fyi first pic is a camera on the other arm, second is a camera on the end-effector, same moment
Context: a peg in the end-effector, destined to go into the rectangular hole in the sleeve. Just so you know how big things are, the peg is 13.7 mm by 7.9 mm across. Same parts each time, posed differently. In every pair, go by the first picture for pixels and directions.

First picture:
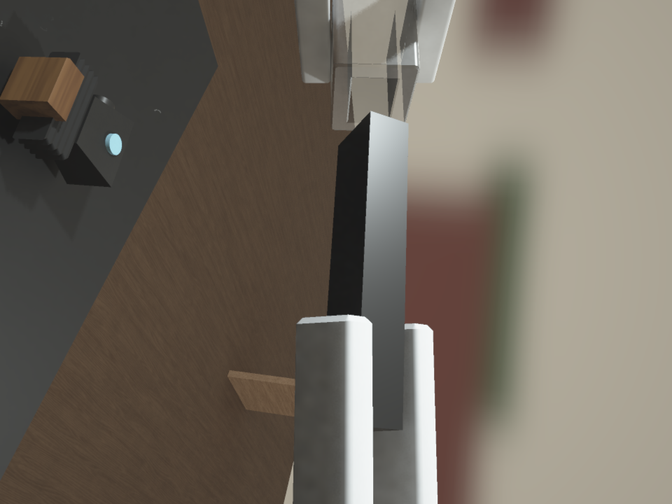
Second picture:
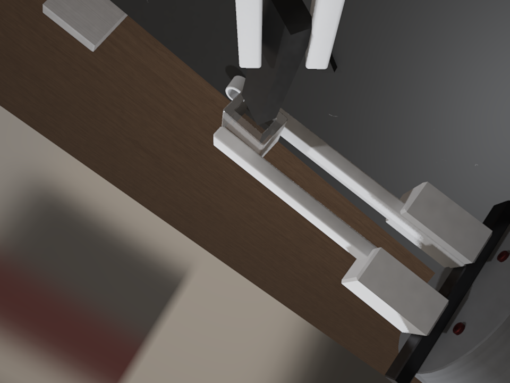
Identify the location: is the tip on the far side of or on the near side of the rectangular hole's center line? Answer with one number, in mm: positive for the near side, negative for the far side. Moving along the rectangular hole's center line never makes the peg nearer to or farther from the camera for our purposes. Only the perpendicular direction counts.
+0.2

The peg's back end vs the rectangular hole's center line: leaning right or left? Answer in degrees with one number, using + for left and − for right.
+3

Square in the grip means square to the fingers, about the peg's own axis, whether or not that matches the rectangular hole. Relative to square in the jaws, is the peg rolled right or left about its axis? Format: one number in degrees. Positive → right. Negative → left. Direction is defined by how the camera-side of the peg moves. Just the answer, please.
-27

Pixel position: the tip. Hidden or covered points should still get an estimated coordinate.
(371, 134)

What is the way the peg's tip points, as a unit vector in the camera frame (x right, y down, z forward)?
[0.06, -0.94, 0.34]

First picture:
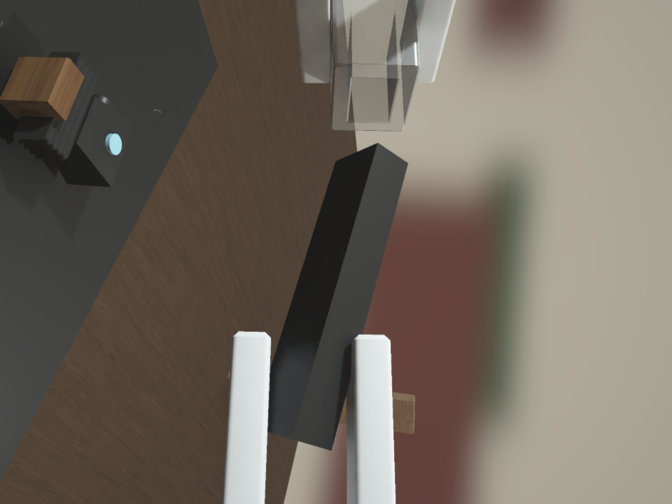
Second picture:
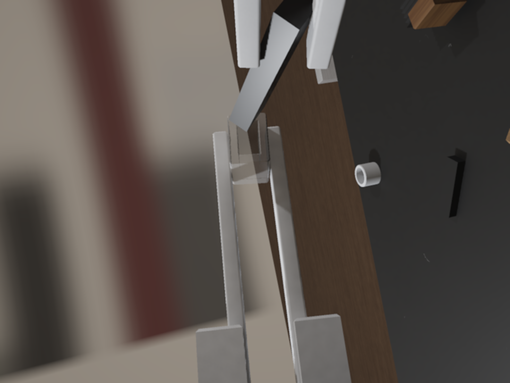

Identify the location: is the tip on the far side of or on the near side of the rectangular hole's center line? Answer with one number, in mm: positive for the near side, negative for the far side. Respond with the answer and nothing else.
-4.6

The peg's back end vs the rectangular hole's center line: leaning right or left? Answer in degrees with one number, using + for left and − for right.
+16

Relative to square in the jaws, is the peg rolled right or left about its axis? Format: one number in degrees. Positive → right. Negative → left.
+29

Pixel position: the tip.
(370, 162)

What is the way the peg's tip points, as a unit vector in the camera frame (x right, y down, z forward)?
[0.27, -0.91, 0.32]

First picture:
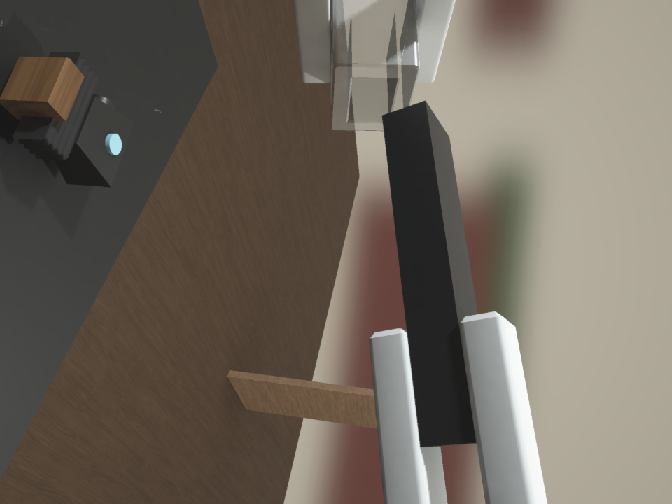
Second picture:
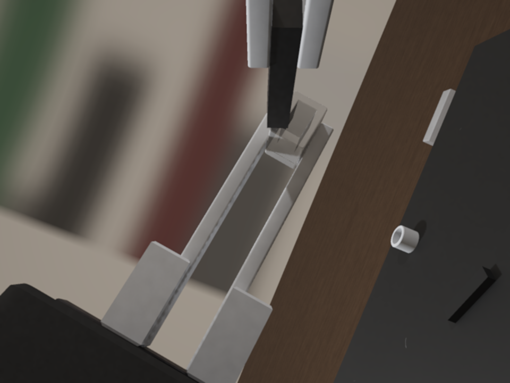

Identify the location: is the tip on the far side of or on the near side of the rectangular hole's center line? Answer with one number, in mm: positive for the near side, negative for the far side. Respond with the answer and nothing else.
+6.2

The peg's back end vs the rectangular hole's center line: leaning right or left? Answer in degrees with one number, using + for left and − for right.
-4

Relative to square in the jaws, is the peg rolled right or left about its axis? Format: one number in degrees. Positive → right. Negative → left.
0

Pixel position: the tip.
(417, 126)

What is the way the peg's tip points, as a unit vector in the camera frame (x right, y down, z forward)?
[-0.07, -0.94, 0.34]

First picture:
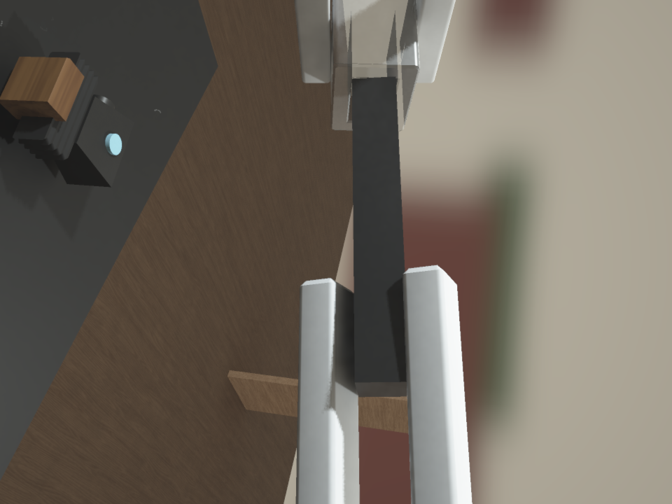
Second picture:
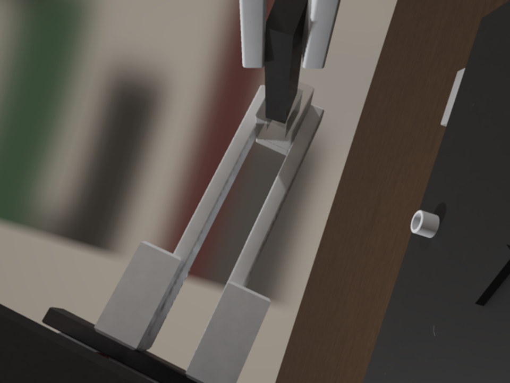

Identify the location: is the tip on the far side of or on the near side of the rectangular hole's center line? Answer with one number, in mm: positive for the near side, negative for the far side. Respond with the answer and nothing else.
+3.0

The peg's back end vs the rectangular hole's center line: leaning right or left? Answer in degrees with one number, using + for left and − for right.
0

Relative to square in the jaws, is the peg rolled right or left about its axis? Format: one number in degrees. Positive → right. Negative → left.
+19

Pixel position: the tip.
(374, 101)

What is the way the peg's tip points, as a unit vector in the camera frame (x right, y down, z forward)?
[0.00, -0.92, 0.38]
